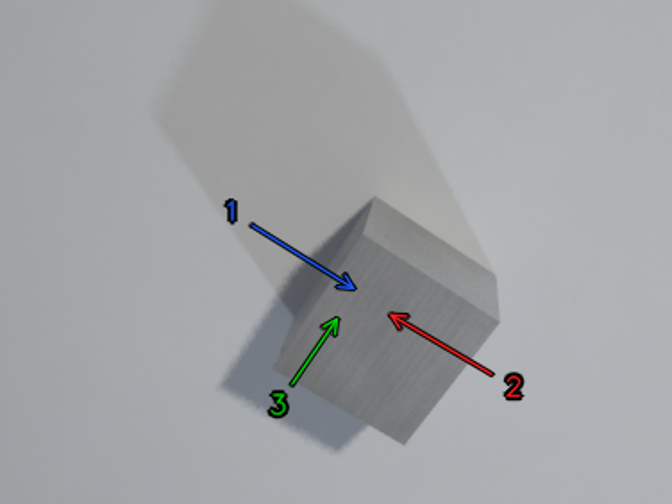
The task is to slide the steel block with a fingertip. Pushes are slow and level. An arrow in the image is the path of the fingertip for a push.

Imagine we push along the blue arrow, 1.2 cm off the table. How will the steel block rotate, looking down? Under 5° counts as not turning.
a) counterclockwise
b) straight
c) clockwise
b
